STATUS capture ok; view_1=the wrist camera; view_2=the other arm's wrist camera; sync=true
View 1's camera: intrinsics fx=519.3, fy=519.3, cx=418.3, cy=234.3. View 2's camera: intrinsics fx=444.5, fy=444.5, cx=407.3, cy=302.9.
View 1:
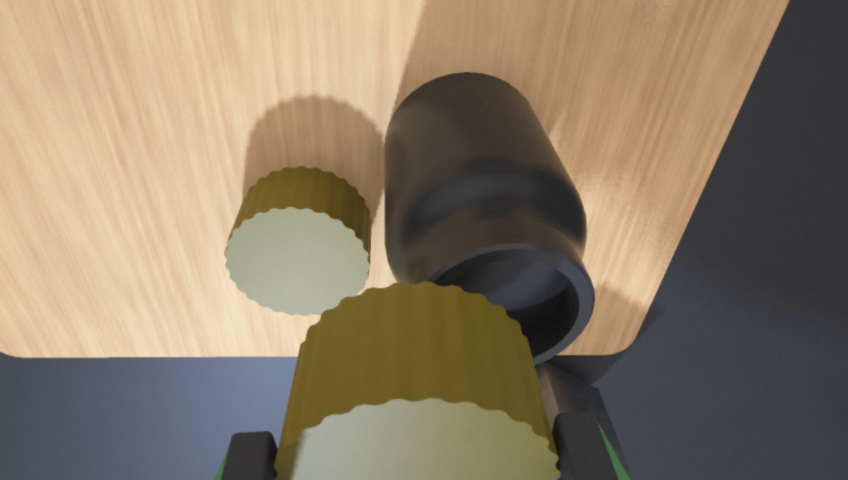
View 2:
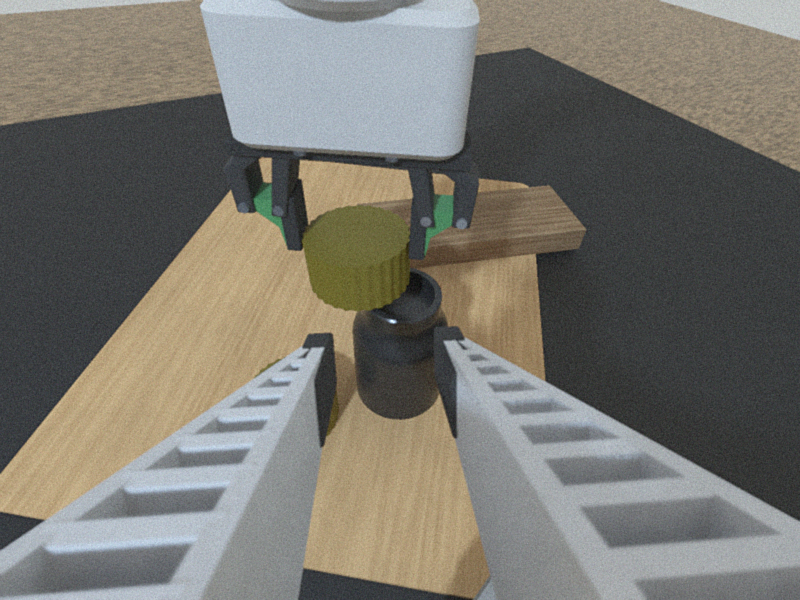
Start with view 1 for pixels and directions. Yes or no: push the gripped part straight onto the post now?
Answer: No. Move the gripped part 21 mm right. Then push it straight on.
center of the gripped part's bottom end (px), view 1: (414, 368)
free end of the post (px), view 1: (504, 317)
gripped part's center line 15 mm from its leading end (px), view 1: (416, 431)
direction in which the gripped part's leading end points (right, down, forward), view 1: [-0.02, -0.59, 0.81]
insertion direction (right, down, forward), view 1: [-0.05, -0.61, 0.79]
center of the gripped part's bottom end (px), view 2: (360, 276)
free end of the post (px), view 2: (402, 292)
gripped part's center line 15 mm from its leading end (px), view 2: (358, 252)
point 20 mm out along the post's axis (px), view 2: (403, 263)
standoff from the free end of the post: 11 mm
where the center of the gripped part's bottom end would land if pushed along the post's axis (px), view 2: (361, 292)
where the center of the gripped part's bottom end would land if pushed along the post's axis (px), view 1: (412, 329)
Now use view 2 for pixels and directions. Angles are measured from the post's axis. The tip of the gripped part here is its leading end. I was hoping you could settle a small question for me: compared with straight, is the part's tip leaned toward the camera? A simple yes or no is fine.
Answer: Yes
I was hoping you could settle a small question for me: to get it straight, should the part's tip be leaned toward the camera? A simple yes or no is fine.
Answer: No
